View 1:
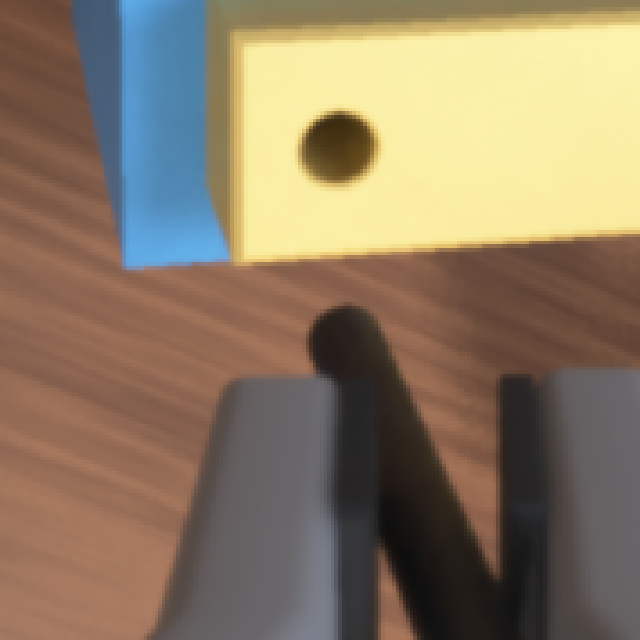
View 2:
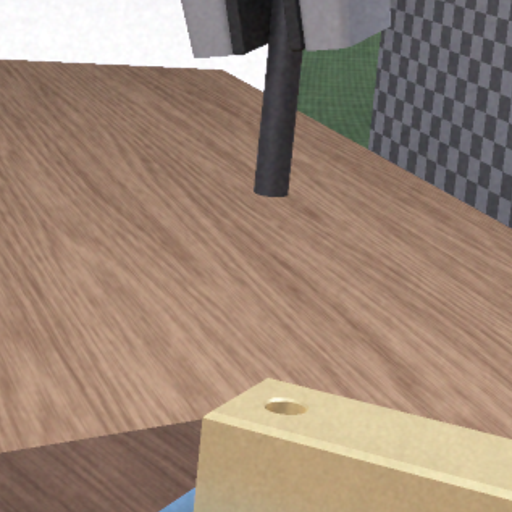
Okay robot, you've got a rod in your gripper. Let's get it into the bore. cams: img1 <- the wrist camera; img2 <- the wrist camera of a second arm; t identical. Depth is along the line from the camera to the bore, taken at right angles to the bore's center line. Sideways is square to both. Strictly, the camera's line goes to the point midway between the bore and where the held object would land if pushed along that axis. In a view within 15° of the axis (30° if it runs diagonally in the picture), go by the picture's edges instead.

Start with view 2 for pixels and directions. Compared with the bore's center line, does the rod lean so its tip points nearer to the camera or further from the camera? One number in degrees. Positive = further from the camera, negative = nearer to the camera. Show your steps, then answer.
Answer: Tip at x=270, y=193
20 mm back along its center line: x=282, y=79
If it were straight, that would be at x=282, y=79
The difference has a component of 0.0 px further from the camera
At about 0.85 px/mm, that's 0.0 / 0.85 = 0.0 mm
Its rear end leans asin(0.0 / 20) = 0° that way
Answer: 0
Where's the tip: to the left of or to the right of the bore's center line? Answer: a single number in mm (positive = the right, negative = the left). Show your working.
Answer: Tip at x=270, y=193, bore at x=285, y=406
Gap along the axis ≈ 37.5 mm
Pushed straight in, it lands at x=249, y=400
Its miss has a component of 36.5 px to the left
Scale that way ≈ 5.68 px/mm
Offset = 36.5 / 5.68 = 6.4 mm
Answer: -6.4
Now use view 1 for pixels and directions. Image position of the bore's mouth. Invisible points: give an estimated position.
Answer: x=338, y=149
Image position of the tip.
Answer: x=344, y=339
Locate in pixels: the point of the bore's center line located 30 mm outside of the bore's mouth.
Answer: x=403, y=276
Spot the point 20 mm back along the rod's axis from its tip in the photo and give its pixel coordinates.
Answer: x=395, y=463
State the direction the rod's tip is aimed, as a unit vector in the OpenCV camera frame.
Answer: [-0.25, -0.22, 0.94]
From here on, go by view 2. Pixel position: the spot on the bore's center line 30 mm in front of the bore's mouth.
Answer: x=303, y=240
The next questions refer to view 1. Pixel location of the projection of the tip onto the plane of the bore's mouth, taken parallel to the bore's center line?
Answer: x=272, y=168
